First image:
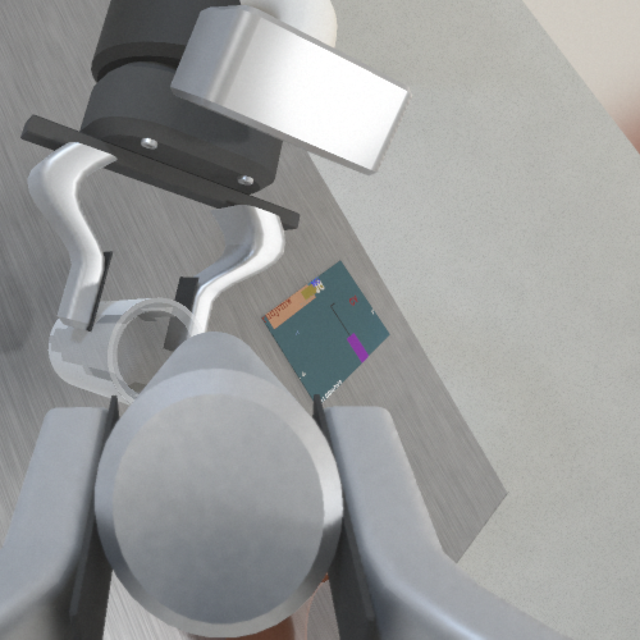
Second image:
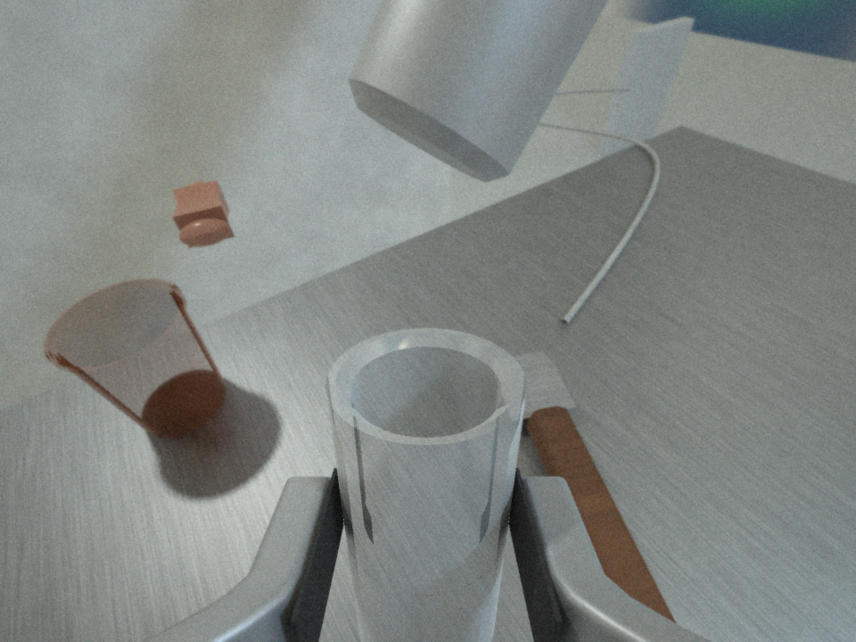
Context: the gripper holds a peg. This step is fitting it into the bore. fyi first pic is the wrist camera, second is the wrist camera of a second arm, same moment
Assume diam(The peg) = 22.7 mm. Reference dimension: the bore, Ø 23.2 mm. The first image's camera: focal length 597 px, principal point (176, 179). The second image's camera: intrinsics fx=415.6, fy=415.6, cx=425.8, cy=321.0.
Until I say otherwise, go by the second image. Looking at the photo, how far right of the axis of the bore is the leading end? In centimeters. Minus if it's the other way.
-0.03
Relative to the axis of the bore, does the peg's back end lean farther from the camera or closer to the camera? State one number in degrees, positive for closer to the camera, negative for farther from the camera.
-9
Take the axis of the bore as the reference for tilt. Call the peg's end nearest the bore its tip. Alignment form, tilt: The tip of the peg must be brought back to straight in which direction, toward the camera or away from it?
The tip must be brought back 9° away from the camera.
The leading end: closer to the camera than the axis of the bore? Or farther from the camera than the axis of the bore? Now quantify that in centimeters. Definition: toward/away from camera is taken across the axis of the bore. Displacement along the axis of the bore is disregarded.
0.49 cm farther
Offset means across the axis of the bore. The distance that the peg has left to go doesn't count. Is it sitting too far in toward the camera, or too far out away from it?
Too far out away from it
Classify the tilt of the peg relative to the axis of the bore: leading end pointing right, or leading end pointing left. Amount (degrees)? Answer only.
28 deg left
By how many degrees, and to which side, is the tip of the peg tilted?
28° to the left
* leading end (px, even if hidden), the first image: (214, 383)
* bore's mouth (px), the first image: (159, 353)
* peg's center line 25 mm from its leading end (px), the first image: (214, 400)
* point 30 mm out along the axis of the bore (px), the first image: (213, 360)
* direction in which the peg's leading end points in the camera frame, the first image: [0.06, 0.20, 0.98]
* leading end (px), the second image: (423, 146)
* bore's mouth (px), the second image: (426, 374)
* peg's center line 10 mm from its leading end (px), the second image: (462, 67)
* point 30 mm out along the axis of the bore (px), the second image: (426, 165)
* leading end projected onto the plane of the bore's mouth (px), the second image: (424, 357)
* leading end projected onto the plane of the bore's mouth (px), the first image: (156, 371)
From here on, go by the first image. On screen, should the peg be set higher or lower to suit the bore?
higher
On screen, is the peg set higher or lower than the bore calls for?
lower
